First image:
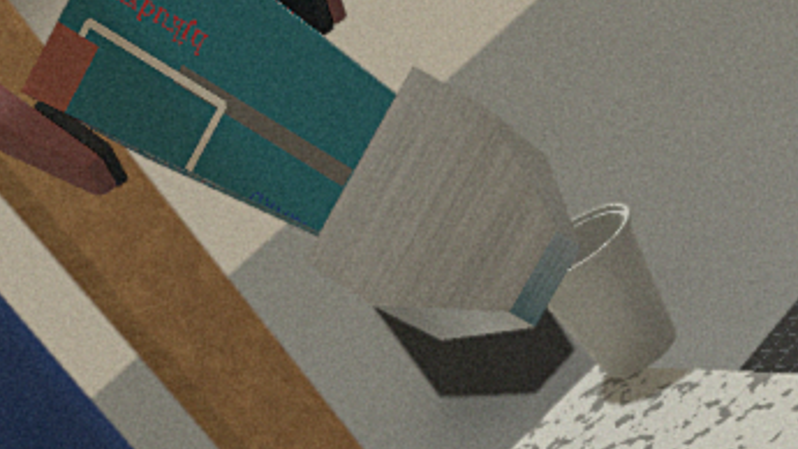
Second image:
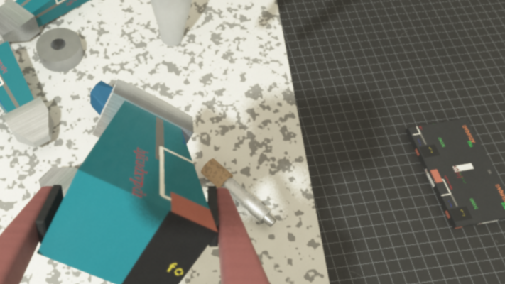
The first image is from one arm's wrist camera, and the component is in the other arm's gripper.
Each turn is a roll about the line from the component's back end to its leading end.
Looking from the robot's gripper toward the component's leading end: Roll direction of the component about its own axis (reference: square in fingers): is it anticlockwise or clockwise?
Clockwise
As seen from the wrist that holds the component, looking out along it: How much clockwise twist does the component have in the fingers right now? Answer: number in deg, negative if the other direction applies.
29
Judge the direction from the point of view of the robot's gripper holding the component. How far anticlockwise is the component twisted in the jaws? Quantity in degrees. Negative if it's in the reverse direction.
-29
